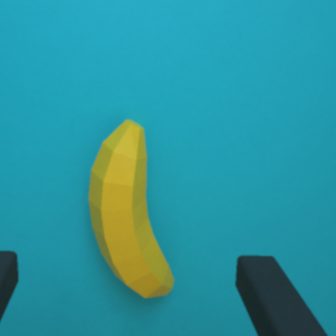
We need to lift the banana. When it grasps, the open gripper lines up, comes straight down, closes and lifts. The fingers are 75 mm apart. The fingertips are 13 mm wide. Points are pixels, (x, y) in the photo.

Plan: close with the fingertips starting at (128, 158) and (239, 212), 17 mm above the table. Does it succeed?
No
